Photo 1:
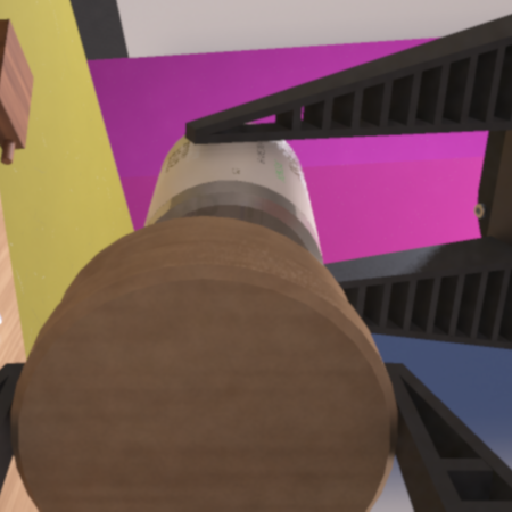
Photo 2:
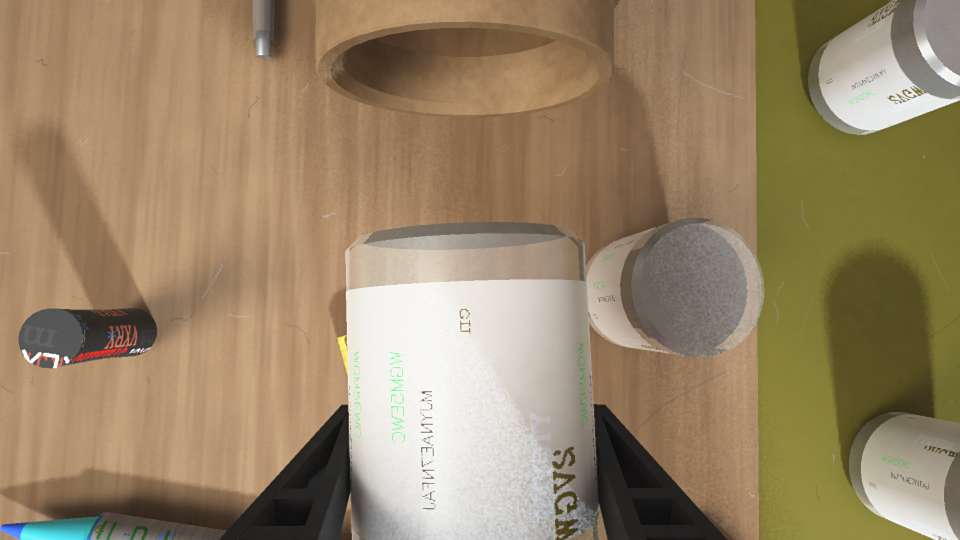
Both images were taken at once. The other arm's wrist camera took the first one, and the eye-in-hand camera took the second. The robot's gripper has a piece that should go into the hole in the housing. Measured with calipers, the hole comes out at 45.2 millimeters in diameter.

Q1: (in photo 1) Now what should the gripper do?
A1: Tilt the piece's rear end 3 degrees to the left and 2 degrees further from the camera, pivoting on its leading end. Move the piece 5.1 mm to the left. Then guide it straight in.
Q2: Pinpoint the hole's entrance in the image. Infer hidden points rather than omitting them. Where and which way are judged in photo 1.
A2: [204, 359]
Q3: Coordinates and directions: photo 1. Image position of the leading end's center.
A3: [228, 285]
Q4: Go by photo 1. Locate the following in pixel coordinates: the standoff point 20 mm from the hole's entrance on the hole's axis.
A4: [204, 306]
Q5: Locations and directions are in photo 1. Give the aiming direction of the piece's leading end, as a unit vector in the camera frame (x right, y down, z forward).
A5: [-0.04, 0.37, -0.93]
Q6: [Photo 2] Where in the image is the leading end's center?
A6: [465, 238]
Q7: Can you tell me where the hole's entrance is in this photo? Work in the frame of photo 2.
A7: [465, 80]
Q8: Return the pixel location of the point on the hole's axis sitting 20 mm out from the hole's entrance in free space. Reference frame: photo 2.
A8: [465, 186]
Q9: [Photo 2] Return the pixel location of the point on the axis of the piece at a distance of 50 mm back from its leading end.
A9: [476, 529]
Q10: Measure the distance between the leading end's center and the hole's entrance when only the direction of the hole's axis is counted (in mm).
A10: 29.9 mm
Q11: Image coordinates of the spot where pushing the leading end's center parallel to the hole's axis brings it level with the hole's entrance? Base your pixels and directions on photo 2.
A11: [465, 70]
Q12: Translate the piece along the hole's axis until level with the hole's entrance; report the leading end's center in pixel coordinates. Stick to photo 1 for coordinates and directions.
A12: [233, 360]
